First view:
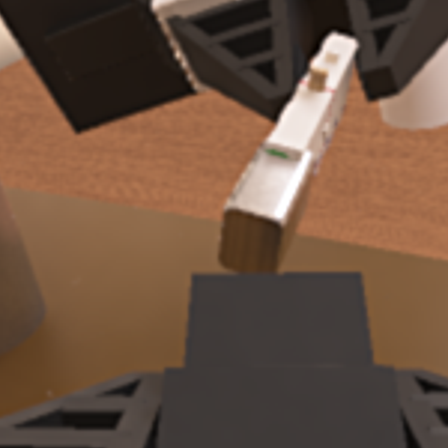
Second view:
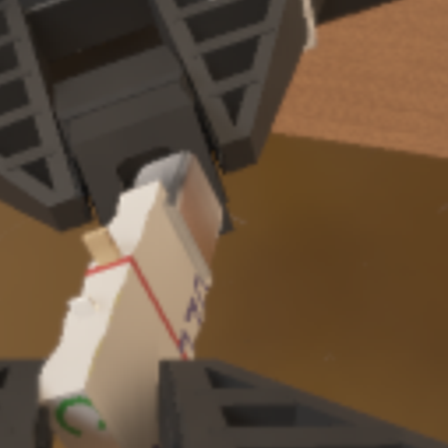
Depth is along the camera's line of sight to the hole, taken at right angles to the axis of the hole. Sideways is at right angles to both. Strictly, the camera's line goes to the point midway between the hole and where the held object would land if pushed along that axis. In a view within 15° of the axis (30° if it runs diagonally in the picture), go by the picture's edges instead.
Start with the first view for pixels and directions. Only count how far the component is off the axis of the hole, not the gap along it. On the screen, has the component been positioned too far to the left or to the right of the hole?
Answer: It has been positioned too far to the left.
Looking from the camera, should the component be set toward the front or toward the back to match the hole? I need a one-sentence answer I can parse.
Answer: It should be set toward the back.
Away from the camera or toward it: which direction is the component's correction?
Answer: Away from the camera.
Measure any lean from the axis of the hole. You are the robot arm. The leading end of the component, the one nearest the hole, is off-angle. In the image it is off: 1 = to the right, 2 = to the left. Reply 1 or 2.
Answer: 2
